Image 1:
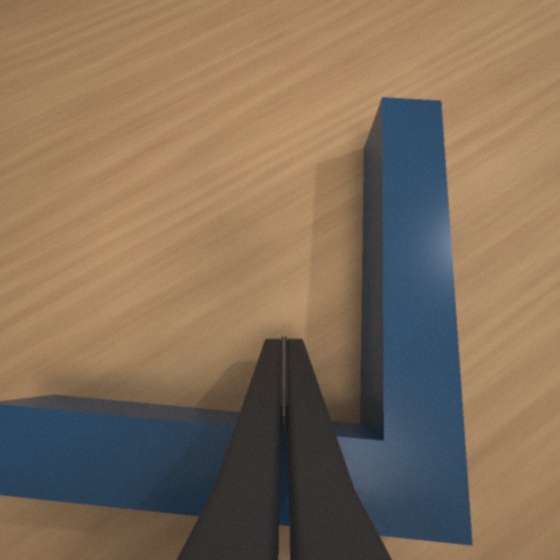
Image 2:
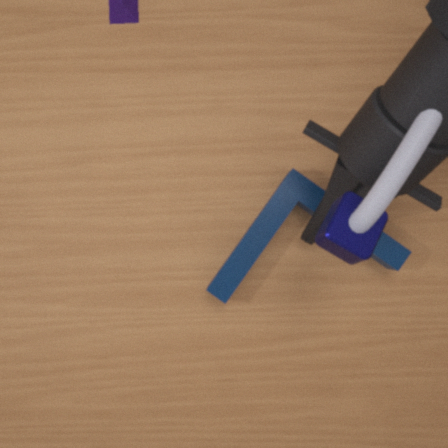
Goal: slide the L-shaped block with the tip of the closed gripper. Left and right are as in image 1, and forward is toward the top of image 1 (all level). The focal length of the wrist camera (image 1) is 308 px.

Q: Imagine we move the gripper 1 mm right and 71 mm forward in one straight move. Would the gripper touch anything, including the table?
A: No
